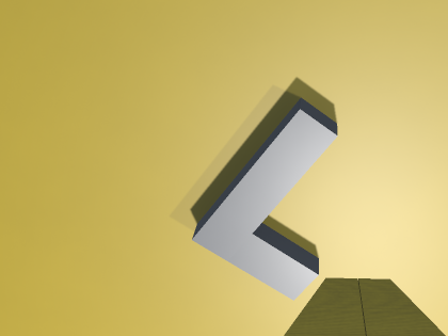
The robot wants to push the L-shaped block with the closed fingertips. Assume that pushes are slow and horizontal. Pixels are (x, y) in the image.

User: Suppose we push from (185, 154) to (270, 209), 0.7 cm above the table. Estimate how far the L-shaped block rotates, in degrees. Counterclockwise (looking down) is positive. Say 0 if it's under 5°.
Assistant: 0
